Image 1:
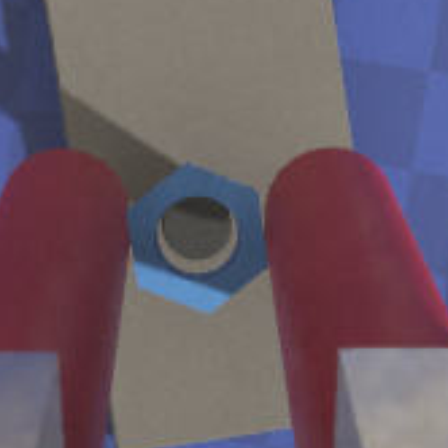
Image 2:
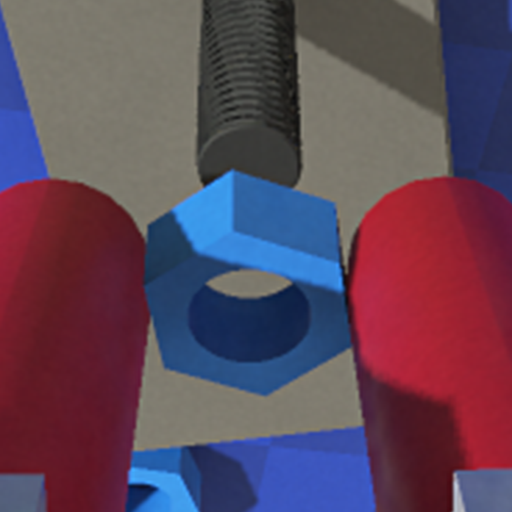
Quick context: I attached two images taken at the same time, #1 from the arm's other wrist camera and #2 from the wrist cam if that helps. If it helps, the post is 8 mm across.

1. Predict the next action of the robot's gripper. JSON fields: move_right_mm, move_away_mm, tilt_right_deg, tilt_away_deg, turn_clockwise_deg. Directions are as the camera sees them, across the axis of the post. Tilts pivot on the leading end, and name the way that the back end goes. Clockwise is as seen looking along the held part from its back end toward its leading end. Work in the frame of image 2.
{"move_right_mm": 0.1, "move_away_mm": 0.0, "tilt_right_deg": 0, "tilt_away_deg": 0, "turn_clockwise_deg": 0}
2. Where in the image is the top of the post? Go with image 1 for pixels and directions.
(197, 226)
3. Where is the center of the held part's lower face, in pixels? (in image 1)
(197, 233)
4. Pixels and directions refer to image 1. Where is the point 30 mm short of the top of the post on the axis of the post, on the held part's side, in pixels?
(197, 250)
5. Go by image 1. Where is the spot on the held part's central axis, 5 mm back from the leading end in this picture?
(197, 237)
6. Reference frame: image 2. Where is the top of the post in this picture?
(249, 168)
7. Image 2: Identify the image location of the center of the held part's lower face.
(249, 252)
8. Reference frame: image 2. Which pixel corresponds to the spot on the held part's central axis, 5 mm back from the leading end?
(249, 299)
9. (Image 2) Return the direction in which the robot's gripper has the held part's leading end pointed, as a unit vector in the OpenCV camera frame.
[-0.03, -0.65, 0.76]
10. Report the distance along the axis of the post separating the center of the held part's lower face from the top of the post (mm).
9.9 mm
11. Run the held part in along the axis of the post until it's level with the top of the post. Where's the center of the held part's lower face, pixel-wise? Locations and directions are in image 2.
(248, 168)
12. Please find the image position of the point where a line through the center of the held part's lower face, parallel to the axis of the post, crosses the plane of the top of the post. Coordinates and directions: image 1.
(197, 226)
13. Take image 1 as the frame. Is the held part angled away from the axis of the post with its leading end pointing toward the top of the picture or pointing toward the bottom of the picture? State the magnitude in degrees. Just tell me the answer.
0.0°
